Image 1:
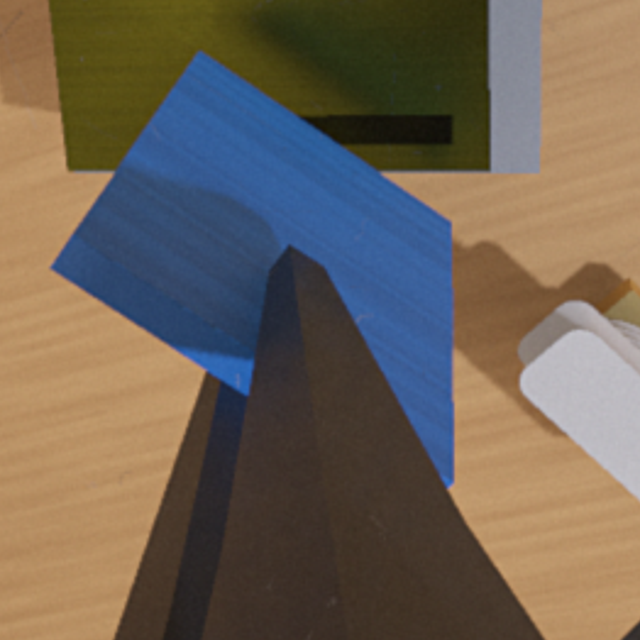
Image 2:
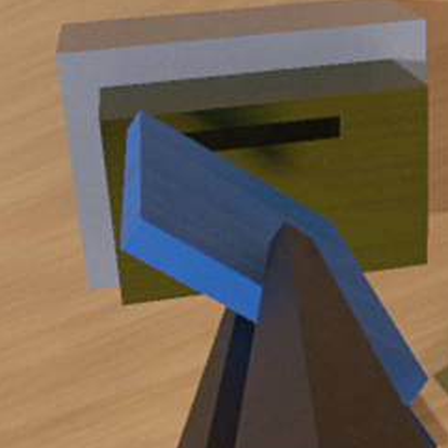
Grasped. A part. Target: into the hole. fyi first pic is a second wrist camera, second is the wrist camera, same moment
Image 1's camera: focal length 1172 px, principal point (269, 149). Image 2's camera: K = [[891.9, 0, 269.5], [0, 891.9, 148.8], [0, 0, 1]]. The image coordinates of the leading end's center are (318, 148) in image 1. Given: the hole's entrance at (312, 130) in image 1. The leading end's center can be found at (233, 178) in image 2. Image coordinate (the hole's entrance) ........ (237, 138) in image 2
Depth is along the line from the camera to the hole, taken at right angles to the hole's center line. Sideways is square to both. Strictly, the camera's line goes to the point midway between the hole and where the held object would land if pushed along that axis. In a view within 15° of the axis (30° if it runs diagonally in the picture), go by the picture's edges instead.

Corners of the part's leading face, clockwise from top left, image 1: (199, 50), (451, 221), (432, 244), (182, 75)
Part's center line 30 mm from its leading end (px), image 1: (296, 226)
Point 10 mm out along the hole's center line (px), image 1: (303, 146)
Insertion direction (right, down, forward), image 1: [0.17, -0.29, 0.94]
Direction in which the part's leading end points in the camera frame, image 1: [0.14, -0.36, 0.92]
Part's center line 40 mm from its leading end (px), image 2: (256, 244)
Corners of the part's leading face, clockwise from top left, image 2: (140, 108), (332, 223), (319, 242), (127, 129)
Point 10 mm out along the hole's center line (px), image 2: (243, 151)
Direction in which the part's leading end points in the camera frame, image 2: [-0.14, -0.25, 0.96]
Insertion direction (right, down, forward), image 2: [-0.17, -0.32, 0.93]
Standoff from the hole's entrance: 19.3 mm
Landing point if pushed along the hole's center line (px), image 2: (221, 149)
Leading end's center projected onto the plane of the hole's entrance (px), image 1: (333, 117)
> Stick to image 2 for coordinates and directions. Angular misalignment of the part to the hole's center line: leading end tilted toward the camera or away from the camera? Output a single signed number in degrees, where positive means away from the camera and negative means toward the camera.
4
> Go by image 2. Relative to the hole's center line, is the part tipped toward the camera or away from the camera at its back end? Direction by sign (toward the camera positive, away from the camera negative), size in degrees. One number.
4
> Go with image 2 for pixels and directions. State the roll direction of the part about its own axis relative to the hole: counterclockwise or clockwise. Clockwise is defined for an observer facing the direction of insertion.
Clockwise
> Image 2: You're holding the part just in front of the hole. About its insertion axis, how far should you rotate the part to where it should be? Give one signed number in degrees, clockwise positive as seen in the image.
-37°
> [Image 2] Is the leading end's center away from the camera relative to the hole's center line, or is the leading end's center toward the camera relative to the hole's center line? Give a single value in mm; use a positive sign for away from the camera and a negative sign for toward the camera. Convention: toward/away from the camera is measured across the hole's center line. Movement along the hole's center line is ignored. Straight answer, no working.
1.1
